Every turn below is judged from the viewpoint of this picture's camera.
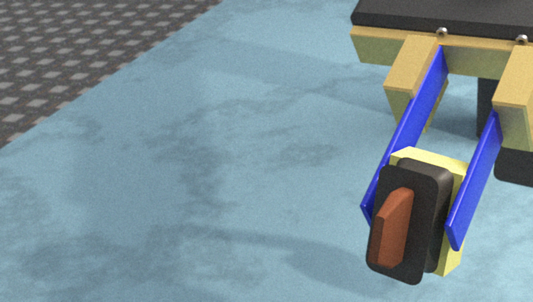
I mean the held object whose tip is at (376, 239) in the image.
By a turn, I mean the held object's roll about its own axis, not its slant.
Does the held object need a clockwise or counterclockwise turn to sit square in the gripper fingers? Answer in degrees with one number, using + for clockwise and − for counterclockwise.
-5
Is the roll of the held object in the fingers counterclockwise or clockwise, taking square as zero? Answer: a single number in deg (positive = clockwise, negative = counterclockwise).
+5
